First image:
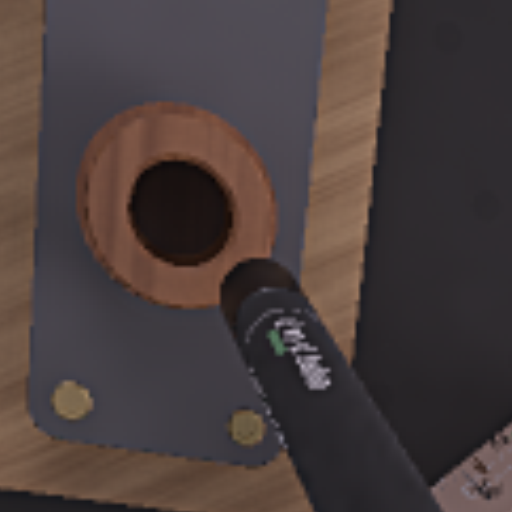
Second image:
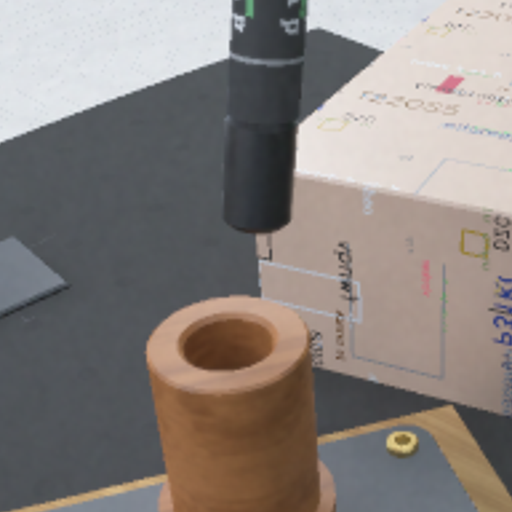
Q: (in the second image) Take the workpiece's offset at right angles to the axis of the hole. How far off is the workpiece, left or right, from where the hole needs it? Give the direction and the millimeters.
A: 5.0 mm right
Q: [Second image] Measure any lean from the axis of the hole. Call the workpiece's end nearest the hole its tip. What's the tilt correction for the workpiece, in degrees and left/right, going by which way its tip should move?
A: 8.0° right
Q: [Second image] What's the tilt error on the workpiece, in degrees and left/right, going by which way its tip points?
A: 8.0° left
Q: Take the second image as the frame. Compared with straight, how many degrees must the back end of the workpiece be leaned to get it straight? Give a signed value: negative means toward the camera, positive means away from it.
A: -7.5°
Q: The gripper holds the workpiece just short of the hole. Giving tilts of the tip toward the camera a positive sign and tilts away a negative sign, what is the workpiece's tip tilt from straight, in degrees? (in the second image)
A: +7.5°
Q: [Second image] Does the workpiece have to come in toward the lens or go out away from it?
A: in
